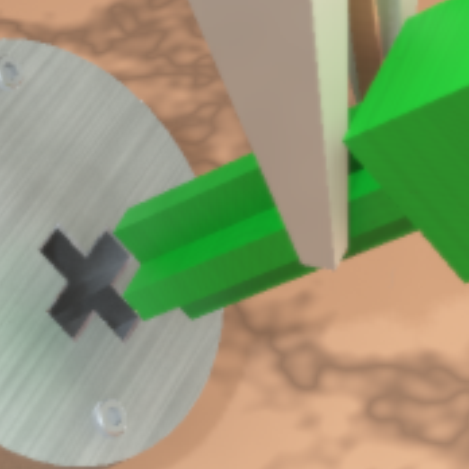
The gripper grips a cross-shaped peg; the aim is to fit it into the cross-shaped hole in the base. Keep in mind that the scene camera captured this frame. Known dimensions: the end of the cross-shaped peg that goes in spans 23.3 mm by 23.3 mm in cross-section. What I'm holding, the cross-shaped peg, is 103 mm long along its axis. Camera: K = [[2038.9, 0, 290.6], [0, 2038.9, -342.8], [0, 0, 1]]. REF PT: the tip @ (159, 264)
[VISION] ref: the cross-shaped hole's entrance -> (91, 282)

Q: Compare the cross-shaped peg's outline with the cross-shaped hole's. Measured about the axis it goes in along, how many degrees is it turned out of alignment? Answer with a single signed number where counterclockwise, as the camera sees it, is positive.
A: +2.7 degrees
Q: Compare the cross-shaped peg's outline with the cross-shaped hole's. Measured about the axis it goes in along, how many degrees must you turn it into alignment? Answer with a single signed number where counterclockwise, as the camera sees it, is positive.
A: -2.7 degrees
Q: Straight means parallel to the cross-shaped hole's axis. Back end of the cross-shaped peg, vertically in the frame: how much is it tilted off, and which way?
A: 4.4°, down
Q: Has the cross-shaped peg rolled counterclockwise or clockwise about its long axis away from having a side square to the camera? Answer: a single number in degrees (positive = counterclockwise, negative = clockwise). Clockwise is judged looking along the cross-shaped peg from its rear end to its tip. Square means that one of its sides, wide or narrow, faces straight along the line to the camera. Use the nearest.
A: 28.2
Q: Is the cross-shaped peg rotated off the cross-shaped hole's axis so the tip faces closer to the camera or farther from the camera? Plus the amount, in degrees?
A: closer, 0.4°
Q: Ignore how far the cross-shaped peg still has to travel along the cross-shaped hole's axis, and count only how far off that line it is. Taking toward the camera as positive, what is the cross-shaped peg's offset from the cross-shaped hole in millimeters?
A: -5 mm
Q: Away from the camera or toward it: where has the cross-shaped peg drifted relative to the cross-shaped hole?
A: Away from it
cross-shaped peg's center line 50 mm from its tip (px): (342, 186)
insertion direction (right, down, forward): [-0.64, 0.51, 0.57]
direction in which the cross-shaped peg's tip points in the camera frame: [-0.68, 0.45, 0.58]
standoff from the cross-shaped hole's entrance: 13 mm
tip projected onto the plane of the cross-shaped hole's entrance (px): (117, 288)
